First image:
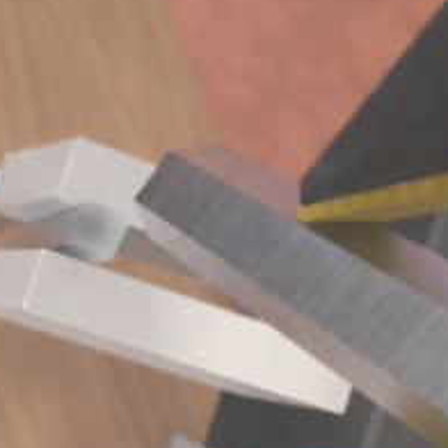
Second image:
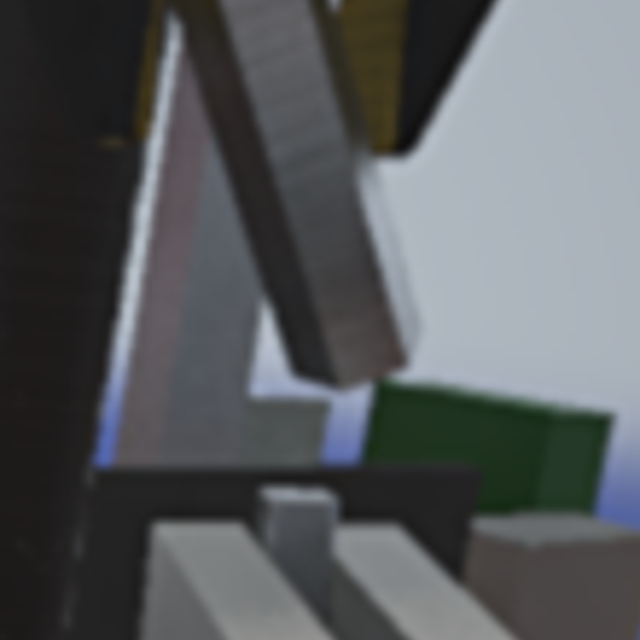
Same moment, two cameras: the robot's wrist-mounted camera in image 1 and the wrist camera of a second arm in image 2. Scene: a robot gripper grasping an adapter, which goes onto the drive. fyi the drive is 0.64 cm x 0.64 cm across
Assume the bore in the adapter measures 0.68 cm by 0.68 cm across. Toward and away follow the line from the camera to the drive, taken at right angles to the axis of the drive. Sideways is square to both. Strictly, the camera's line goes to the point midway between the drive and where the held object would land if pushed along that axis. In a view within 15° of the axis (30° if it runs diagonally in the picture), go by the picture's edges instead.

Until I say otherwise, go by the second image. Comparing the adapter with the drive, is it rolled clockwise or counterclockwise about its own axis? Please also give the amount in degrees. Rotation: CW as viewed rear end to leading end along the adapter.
1.0° counterclockwise

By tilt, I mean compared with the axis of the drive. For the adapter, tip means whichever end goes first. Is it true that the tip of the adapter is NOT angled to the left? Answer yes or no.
yes

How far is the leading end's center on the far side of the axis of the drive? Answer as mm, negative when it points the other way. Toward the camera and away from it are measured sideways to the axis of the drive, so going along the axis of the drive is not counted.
-1

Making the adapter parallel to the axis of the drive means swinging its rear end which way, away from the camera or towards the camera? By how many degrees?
29.7° away

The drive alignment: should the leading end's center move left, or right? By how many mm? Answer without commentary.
4 mm left

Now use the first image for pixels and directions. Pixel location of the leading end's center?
(182, 190)

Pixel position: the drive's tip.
(100, 229)

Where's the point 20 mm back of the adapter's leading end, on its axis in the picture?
(309, 269)

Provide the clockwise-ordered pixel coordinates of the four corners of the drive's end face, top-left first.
(88, 198), (131, 217), (112, 260), (68, 241)

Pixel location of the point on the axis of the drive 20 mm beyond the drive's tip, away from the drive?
(178, 206)

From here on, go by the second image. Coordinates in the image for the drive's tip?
(297, 494)

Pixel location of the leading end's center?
(357, 356)

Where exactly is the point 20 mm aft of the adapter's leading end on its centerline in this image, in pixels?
(303, 176)

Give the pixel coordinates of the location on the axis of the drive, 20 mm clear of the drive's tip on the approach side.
(314, 293)

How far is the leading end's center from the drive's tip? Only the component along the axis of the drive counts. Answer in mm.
14 mm

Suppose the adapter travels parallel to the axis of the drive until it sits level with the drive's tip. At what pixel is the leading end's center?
(344, 500)

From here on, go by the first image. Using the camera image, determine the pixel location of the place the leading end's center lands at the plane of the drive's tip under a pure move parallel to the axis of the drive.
(126, 208)
